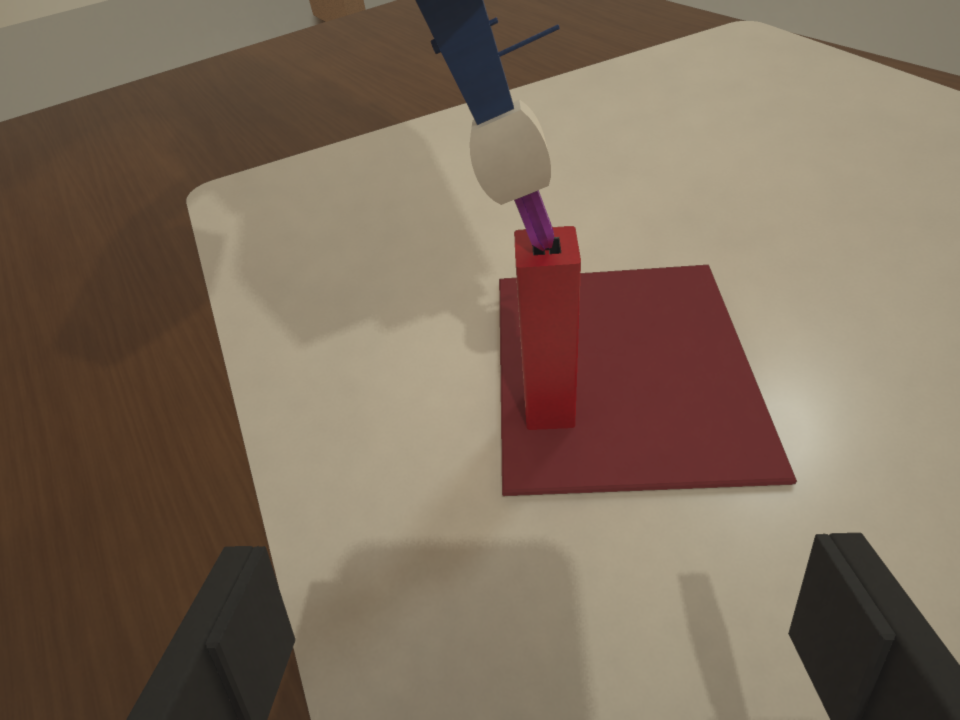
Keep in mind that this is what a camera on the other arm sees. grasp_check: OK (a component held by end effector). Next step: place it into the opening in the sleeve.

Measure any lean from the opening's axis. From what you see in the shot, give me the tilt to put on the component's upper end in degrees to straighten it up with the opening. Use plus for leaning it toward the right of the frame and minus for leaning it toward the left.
18°

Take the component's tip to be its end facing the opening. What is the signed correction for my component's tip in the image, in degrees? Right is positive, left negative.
-18°

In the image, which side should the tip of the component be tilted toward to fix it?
Left

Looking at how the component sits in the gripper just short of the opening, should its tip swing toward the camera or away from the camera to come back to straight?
Its tip should swing 11° away from the camera.

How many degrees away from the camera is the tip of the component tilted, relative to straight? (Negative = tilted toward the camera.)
-11°

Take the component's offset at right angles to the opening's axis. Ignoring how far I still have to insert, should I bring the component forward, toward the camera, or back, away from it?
I should bring it back.

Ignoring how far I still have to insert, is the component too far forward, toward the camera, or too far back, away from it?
It's too far forward.

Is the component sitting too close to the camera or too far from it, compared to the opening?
Too close
